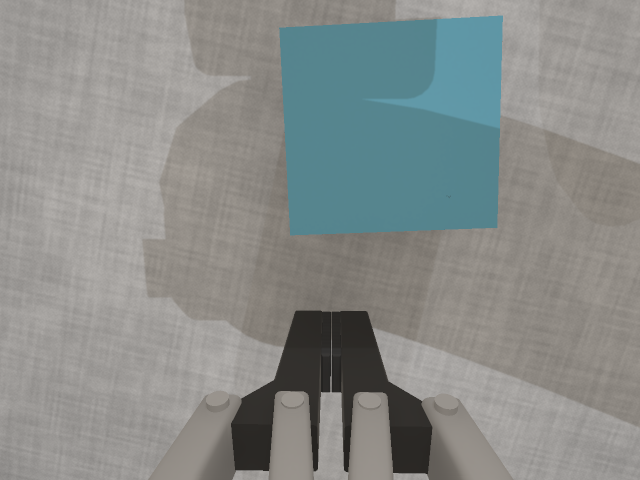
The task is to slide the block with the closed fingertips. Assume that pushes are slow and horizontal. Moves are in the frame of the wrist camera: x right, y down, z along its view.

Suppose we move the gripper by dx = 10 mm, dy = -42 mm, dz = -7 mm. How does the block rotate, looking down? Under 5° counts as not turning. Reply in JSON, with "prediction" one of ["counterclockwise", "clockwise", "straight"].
{"prediction": "straight"}

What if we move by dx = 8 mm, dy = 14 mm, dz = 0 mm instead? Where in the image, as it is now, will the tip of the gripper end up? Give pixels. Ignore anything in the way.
(357, 373)

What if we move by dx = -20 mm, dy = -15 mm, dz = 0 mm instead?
(265, 279)

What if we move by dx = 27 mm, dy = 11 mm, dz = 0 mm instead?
(417, 363)
